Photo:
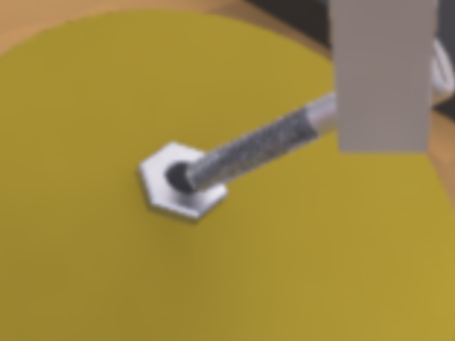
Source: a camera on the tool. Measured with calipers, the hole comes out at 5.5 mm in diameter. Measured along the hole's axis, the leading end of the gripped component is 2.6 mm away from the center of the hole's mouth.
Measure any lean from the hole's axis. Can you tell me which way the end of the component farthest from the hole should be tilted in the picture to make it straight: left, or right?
Left
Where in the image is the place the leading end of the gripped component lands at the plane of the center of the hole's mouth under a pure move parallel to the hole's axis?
(191, 188)
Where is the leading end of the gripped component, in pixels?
(197, 177)
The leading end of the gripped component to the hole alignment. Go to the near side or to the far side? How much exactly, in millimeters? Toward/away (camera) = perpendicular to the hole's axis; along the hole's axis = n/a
1 mm to the far side
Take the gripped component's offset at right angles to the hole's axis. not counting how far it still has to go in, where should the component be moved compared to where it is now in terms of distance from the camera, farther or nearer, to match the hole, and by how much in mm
farther, 1 mm
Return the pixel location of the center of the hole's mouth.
(184, 176)
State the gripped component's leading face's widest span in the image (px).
34
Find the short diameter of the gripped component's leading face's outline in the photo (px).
19
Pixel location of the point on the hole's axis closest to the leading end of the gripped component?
(190, 165)
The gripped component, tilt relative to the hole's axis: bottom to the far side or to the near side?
Near side
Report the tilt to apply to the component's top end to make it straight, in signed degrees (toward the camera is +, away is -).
+9.1°
